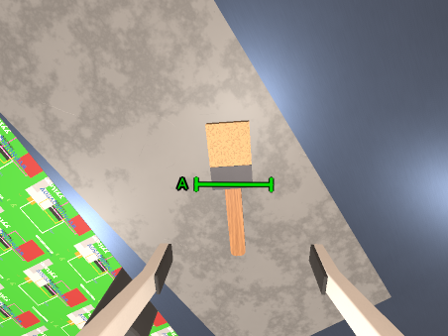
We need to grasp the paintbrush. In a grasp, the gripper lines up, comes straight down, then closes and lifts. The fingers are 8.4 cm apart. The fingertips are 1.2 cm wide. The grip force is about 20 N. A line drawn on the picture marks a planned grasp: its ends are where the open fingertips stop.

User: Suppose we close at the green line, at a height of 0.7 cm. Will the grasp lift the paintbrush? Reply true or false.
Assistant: true
